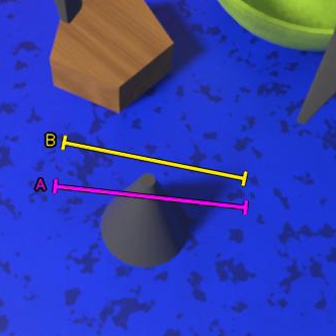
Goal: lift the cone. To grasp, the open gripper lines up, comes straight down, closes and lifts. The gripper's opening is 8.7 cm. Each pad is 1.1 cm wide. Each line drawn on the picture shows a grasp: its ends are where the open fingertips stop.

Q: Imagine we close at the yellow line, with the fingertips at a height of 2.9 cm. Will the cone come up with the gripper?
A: No.
